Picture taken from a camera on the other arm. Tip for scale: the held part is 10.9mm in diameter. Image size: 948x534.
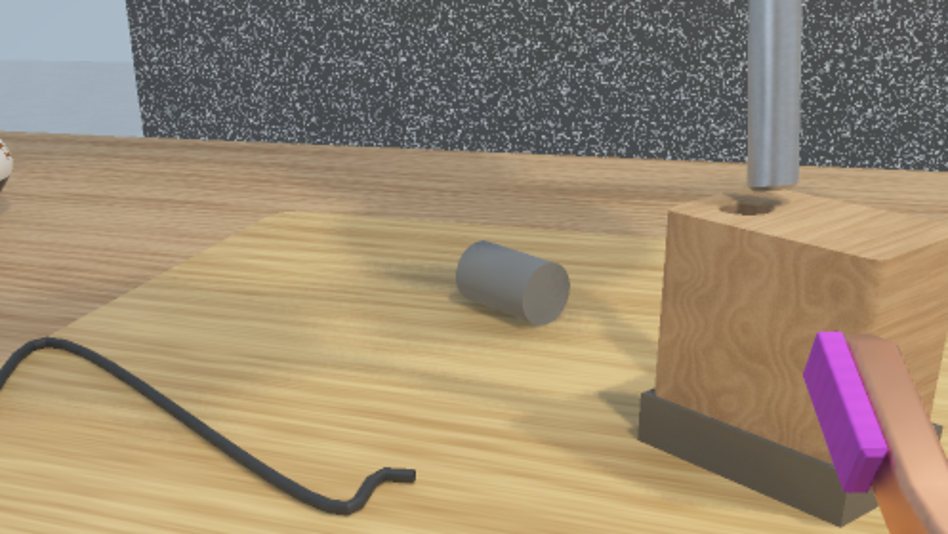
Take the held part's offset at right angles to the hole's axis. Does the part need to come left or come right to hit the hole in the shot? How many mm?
Left, 5.4 mm
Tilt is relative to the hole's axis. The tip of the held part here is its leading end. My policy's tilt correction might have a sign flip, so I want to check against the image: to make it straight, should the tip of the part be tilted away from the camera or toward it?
The tip should be tilted away from the camera.
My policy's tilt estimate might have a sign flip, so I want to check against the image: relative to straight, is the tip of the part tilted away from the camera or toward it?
The tip is tilted toward the camera.
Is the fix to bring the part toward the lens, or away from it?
Toward the lens, 4.0 mm.
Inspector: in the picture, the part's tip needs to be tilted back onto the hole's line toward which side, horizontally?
Left
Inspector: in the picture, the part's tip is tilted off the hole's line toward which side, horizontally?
Right
